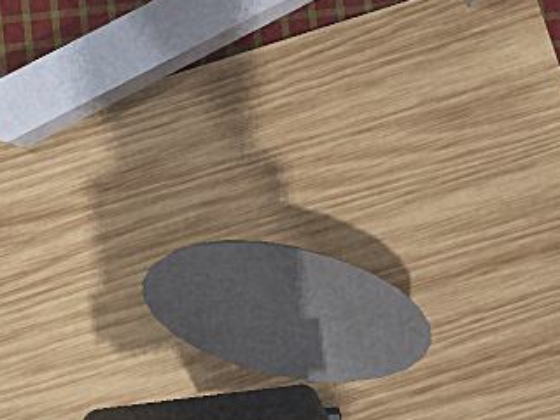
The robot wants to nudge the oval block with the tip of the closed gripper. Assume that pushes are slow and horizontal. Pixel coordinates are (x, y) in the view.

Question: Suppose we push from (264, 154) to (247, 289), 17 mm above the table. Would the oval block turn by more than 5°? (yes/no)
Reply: yes
